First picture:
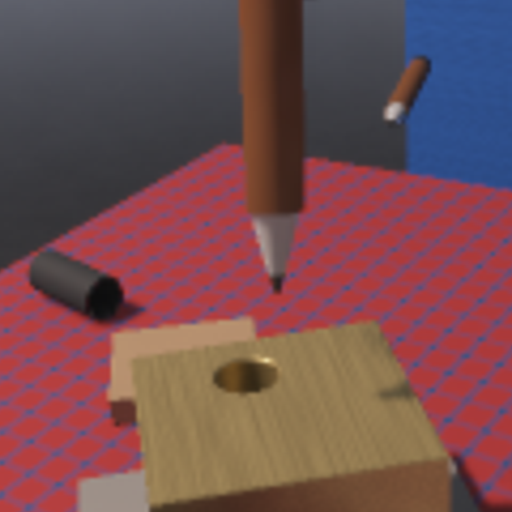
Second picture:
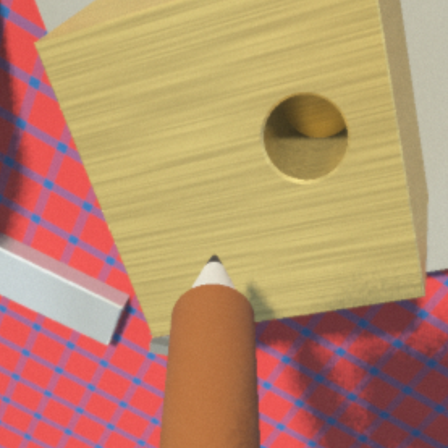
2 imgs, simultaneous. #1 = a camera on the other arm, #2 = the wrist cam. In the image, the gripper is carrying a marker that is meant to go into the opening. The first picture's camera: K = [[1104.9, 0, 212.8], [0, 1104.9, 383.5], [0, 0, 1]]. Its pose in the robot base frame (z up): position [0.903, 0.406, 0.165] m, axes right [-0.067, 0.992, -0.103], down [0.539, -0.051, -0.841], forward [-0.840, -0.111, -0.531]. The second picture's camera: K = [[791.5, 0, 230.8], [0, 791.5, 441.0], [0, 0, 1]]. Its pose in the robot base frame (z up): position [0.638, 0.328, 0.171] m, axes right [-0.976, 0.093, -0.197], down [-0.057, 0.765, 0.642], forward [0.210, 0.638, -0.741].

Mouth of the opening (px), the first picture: [247, 374]
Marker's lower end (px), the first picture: [277, 293]
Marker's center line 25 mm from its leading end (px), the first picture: [275, 187]
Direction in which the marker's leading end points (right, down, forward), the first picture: [0.04, 0.93, 0.36]
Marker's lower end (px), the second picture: [214, 257]
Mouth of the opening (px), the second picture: [304, 139]
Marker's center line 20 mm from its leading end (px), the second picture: [213, 320]
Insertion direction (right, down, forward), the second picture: [0.20, -0.64, 0.74]
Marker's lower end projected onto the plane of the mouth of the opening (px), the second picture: [245, 190]
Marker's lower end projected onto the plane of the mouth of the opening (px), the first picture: [286, 400]
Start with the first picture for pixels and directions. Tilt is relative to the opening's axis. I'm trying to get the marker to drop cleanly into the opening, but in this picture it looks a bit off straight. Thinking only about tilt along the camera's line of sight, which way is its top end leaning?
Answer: Away from the camera
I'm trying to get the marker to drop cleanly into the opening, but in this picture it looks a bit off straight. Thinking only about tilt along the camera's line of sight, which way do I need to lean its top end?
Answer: Toward the camera
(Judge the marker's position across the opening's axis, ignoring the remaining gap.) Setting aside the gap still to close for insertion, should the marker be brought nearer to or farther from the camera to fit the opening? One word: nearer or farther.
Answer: farther
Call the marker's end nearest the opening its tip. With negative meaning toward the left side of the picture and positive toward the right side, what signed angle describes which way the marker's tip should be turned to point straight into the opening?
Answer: +3.5°
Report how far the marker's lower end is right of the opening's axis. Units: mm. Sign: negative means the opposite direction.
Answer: 9
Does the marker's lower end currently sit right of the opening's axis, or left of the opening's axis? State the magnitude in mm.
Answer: 9 mm right
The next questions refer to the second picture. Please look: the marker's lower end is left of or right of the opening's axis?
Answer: Left
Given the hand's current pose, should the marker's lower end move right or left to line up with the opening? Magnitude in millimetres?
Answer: 7 mm right
